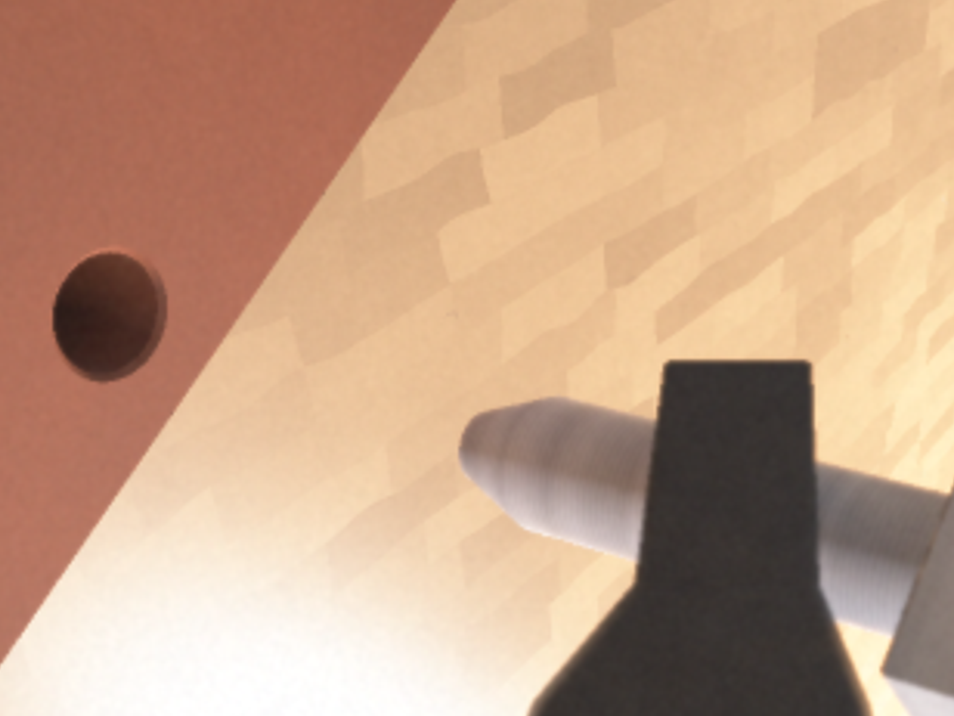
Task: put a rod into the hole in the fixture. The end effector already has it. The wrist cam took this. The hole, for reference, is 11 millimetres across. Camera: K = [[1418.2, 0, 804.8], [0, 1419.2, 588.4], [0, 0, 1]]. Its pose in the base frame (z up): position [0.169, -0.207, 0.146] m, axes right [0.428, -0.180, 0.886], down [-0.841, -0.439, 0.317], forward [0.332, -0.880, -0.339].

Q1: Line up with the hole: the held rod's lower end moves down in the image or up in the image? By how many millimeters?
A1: Up, 0.1 mm
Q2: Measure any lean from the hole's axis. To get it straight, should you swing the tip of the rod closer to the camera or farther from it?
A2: closer
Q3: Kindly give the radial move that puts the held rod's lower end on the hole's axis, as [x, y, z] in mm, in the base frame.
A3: [0.1, -0.1, 0.0]
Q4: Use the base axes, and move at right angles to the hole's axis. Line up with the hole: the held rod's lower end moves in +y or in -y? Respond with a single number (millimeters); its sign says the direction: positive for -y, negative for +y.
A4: 0.1
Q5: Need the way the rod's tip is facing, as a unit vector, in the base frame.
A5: [-0.04, -0.06, -1.00]
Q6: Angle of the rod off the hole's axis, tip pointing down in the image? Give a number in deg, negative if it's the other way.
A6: 3.2
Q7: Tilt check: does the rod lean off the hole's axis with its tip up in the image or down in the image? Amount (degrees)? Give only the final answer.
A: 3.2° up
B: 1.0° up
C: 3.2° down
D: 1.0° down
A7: C
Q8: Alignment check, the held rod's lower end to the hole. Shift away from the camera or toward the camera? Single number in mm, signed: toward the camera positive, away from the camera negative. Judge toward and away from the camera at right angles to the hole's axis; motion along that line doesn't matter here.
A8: -0.1
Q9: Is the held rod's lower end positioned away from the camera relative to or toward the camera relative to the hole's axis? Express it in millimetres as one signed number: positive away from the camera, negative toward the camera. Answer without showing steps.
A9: -0.1
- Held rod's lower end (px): [481, 445]
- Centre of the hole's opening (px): [111, 315]
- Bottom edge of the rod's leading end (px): [471, 479]
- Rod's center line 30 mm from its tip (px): [820, 538]
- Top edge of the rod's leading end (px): [491, 411]
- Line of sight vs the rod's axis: 53.7°
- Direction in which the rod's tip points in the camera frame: [-0.89, -0.26, 0.38]
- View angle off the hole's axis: 42.5°
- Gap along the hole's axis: 40.7 mm
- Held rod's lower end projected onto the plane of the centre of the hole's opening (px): [110, 315]
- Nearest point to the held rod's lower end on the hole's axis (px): [482, 444]
